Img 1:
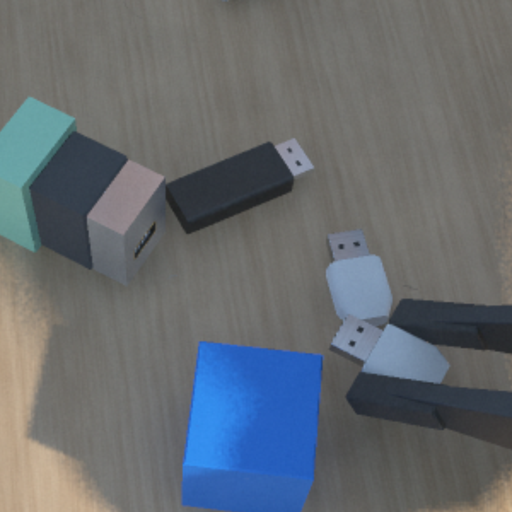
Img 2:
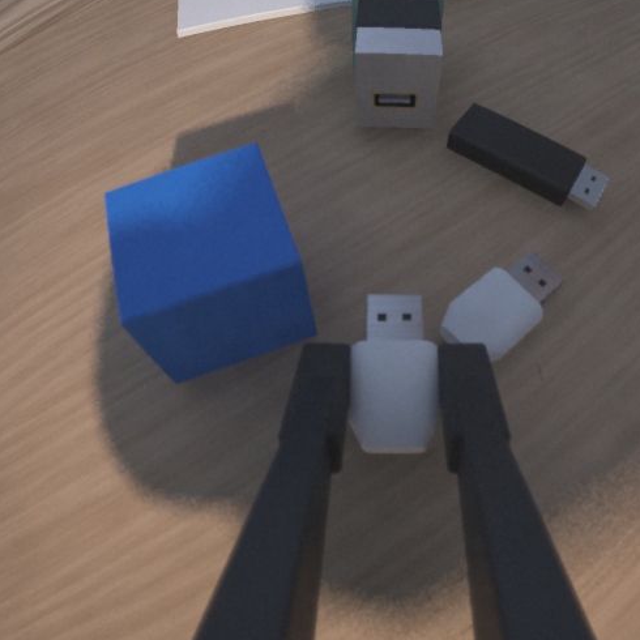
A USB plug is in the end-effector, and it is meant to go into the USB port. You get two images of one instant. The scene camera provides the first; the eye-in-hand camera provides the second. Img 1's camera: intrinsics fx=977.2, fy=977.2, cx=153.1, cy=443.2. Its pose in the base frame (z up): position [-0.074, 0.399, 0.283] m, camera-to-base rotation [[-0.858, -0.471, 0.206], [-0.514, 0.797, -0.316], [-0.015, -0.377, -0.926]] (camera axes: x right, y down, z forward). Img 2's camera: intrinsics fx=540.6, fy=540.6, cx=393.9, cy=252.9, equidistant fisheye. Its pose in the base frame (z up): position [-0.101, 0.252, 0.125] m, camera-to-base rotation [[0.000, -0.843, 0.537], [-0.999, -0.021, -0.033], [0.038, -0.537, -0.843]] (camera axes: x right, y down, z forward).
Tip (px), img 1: (338, 331)
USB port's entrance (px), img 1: (144, 240)
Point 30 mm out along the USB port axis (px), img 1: (225, 280)
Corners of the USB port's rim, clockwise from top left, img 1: (154, 221), (155, 230), (135, 259), (134, 250)
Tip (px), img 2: (394, 298)
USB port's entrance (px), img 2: (394, 100)
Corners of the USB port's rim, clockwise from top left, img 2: (374, 93), (416, 94), (414, 107), (374, 106)
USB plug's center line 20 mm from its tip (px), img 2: (394, 384)
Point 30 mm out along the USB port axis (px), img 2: (394, 174)
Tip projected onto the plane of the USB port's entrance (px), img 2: (394, 91)
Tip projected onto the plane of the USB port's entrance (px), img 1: (144, 234)
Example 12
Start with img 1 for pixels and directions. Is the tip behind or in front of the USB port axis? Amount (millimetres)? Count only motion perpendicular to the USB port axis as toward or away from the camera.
In front, 3.3 mm
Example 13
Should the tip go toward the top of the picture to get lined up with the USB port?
No
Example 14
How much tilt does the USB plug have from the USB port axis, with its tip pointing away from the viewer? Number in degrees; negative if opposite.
-1
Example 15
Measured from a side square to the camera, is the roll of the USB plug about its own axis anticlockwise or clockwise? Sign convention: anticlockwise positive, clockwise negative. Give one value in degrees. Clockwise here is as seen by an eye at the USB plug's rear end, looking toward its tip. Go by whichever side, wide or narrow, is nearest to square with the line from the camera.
-27
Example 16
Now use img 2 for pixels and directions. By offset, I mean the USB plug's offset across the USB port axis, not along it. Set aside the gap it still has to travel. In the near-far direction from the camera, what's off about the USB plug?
It's too near the camera.
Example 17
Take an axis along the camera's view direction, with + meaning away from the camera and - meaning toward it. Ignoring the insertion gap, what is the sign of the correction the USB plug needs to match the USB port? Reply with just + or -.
+
